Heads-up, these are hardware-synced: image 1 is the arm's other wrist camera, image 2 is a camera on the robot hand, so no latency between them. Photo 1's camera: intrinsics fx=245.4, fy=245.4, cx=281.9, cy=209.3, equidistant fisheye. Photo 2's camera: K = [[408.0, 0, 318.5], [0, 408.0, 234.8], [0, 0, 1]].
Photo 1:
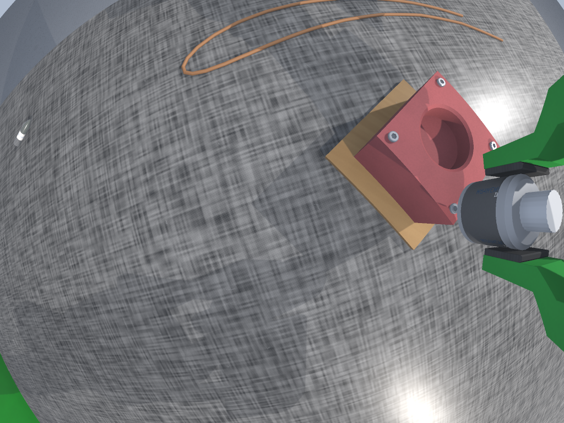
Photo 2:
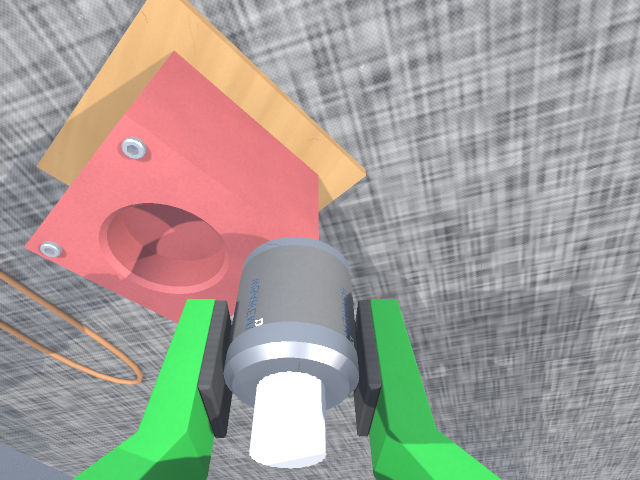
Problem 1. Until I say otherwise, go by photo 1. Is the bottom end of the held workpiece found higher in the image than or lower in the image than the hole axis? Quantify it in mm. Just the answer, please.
lower, 37.4 mm
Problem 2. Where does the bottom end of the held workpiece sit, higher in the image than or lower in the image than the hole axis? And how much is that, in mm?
lower, 37.4 mm
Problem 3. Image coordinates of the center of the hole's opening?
(448, 136)
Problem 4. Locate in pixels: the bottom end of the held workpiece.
(475, 212)
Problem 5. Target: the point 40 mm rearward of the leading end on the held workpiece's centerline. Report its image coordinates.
(546, 211)
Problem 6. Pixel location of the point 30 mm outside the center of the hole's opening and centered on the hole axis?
(487, 117)
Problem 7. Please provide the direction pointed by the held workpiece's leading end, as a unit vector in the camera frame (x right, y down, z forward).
[0.03, 0.02, 1.00]
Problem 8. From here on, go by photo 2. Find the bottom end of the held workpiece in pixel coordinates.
(296, 270)
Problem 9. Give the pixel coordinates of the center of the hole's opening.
(165, 253)
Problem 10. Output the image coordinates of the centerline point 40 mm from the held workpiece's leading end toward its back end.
(289, 432)
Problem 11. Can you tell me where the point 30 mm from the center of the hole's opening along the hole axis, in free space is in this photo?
(129, 346)
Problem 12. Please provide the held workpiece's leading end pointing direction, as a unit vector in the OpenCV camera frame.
[0.00, -0.67, 0.74]
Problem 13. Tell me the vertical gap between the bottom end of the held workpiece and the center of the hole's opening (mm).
10.8 mm
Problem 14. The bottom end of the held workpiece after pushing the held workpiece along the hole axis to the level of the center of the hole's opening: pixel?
(298, 241)
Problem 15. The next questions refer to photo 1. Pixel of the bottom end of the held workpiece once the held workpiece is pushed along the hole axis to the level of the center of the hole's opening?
(461, 212)
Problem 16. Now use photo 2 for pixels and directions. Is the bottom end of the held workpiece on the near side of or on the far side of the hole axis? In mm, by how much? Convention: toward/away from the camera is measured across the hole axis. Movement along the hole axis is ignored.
near side, 15.0 mm
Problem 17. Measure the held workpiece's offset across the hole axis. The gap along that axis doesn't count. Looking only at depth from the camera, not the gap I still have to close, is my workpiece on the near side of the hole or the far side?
It's on the near side.
